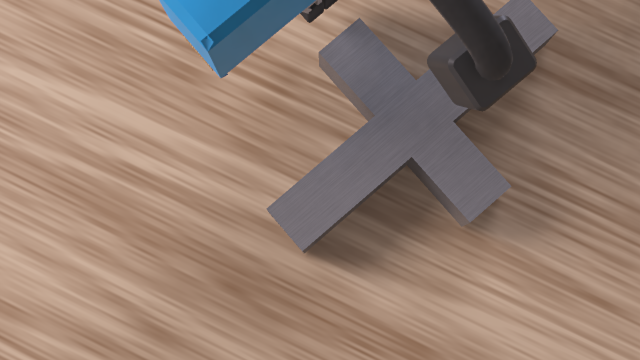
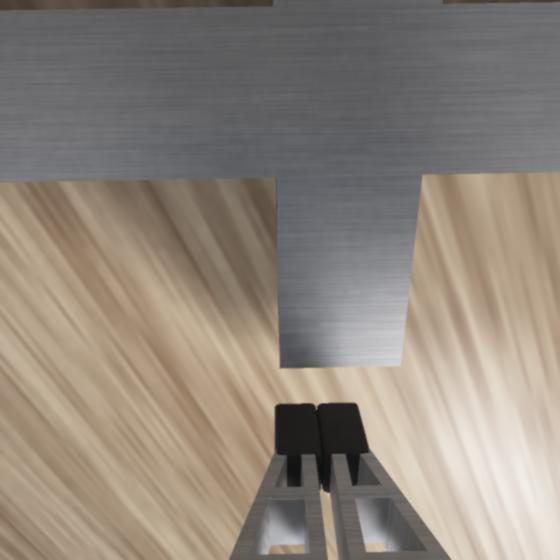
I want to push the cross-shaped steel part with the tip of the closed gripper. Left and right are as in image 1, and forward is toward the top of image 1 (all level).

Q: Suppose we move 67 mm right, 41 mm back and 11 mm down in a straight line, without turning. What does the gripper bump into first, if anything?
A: The cross-shaped steel part
